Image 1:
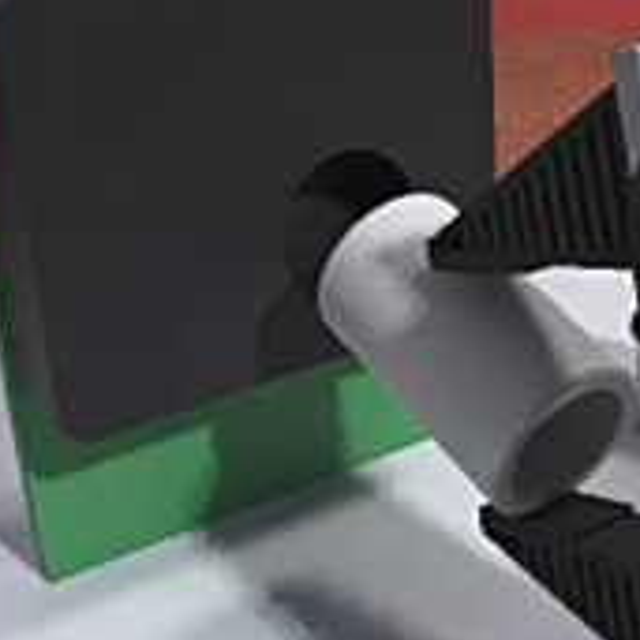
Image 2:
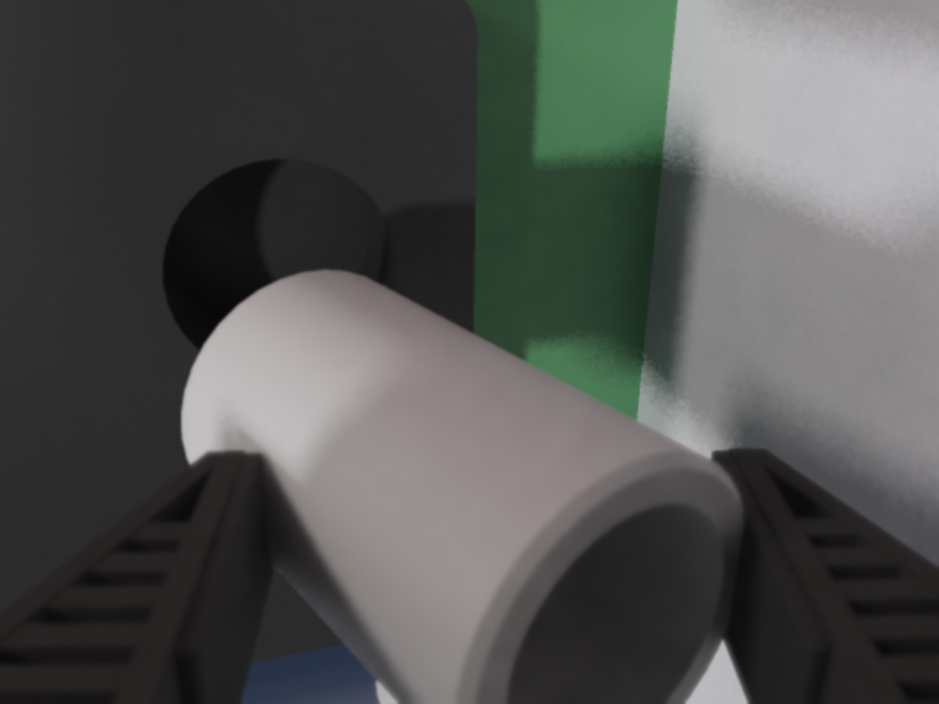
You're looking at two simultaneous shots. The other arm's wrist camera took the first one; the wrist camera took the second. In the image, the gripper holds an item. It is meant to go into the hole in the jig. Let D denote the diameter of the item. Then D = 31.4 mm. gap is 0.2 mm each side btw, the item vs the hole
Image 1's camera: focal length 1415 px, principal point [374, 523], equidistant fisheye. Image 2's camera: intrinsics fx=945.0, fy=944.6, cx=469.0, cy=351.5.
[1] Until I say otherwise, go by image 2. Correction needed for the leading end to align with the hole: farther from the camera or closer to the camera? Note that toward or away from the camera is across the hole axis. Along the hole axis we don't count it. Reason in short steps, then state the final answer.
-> Image 2: leading end at [311, 398], hole at [284, 274]
Image 1: leading end at [391, 267], hole at [350, 227]
Let g be the gap along the axis, d the offset away from image 2's camera, and s the offset to the right in image 2
s ≈ -2.0 mm
In image 2 it looks 14.7 mm out along the axis: 0.35 g + 0.94 d + 0.02 s = 14.7
In image 1 it looks 9.7 mm out along the axis: 0.6 g - 0.54 d + 0.59 s = 9.7
Solving: g = 24.2 mm, d = 6.7 mm
Answer: closer
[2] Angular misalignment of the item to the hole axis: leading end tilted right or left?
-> left
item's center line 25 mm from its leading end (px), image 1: [472, 349]
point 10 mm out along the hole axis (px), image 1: [379, 239]
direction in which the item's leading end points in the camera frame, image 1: [-0.56, -0.67, 0.50]
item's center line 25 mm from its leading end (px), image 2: [432, 492]
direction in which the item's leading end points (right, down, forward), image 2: [-0.60, -0.33, 0.73]
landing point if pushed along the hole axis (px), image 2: [286, 321]
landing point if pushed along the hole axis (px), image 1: [320, 234]
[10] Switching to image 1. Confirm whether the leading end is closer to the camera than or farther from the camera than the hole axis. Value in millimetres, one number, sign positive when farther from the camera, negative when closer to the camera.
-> -6.0
